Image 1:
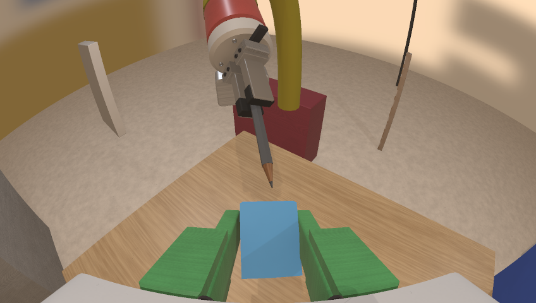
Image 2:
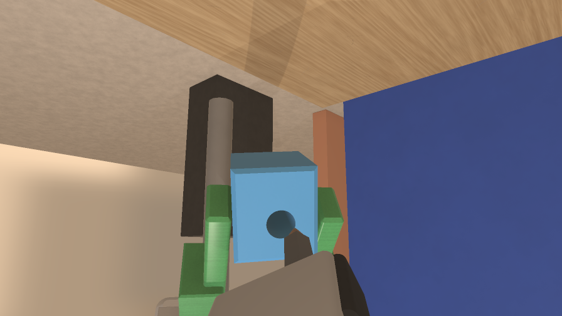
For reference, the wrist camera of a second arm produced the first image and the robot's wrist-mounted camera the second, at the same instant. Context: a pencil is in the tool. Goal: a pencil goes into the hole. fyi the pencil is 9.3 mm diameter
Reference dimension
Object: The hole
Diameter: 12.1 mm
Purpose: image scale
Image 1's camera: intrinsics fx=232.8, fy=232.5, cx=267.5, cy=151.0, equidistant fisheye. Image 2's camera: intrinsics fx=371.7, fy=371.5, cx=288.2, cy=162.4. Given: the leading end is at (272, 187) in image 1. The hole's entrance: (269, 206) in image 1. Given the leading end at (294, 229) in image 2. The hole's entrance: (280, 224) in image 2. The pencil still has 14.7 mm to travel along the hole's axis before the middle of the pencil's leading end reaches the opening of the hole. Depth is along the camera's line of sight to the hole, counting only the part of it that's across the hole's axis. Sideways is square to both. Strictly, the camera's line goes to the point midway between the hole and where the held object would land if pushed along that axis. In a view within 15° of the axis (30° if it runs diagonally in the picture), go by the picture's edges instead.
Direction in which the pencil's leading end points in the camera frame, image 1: [0.18, 0.85, -0.50]

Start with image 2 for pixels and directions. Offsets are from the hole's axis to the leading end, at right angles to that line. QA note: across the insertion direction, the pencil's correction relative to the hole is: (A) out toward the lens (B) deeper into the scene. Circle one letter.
B

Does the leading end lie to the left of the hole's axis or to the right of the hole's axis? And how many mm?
4 mm right

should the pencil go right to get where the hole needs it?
no
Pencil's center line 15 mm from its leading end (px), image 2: (296, 241)
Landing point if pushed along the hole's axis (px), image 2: (288, 217)

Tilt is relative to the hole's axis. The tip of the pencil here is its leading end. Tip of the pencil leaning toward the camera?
No

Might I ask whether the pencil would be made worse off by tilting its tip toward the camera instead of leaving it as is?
No
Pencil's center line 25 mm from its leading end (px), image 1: (266, 158)
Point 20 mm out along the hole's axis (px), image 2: (288, 242)

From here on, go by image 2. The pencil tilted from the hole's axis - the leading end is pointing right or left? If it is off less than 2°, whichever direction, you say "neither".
Right

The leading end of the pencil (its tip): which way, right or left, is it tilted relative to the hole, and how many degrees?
Right, 5.5°
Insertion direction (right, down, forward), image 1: [0.05, 0.89, -0.46]
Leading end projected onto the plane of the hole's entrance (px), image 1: (273, 207)
